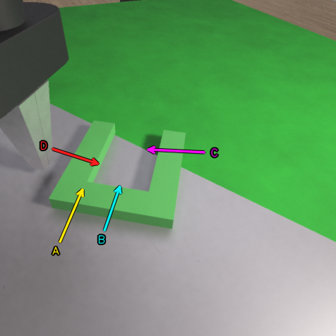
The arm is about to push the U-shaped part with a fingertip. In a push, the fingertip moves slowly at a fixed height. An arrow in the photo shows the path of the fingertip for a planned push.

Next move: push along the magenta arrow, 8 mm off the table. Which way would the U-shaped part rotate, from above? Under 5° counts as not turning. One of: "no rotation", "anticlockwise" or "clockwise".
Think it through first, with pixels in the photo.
The push goes from [204, 152] to [148, 149].
In the photo, it goes mostly left.
The center of mass is at [124, 172].
The push's line passes above the center of mass.
Pushing left, above the center of mass, turns it counterclockwise.
Answer: anticlockwise
